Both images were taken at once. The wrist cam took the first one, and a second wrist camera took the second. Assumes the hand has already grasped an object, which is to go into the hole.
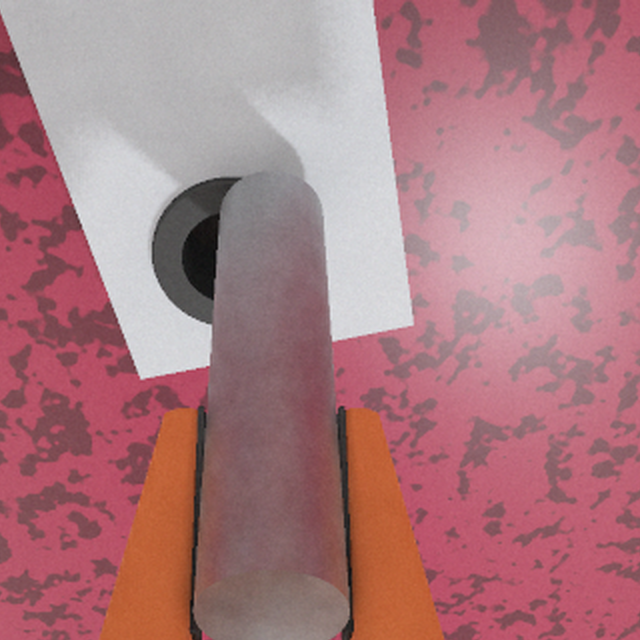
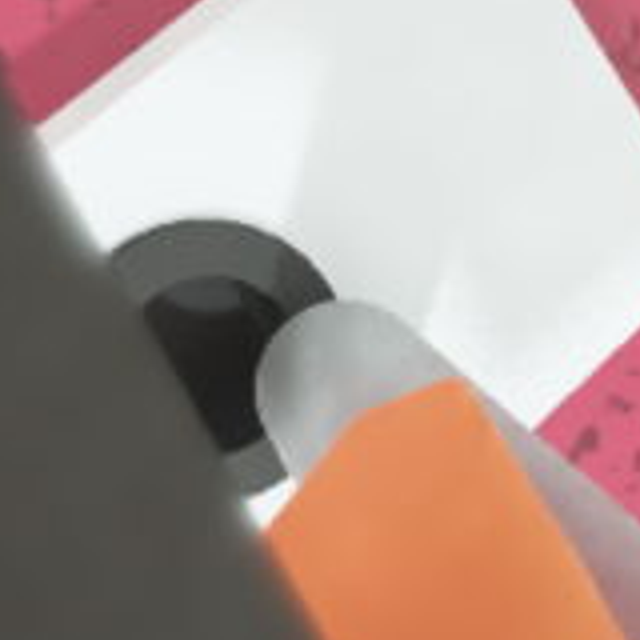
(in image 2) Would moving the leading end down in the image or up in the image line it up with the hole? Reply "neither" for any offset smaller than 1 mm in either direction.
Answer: up
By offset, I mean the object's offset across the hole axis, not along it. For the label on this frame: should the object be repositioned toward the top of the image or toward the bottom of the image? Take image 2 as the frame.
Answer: Top
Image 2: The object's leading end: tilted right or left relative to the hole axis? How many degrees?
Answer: right, 8 degrees
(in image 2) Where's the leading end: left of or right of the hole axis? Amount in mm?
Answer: right, 12 mm
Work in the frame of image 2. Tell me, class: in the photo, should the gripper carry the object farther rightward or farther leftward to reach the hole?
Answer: It should carry it farther leftward.
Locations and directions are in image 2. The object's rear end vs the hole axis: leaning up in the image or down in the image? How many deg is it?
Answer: down, 2 degrees
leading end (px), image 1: (271, 217)
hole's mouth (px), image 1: (232, 259)
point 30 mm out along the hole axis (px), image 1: (231, 348)
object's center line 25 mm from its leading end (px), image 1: (271, 308)
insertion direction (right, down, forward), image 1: [-0.03, -0.66, 0.75]
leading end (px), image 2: (344, 386)
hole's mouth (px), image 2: (211, 368)
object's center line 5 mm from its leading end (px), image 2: (355, 399)
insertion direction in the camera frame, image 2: [-0.48, -0.19, 0.86]
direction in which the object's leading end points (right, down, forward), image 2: [-0.35, -0.24, 0.91]
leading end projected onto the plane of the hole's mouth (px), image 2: (329, 377)
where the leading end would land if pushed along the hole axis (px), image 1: (270, 206)
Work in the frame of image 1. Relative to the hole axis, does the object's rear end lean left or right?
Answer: left
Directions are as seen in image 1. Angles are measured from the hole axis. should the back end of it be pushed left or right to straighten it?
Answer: right
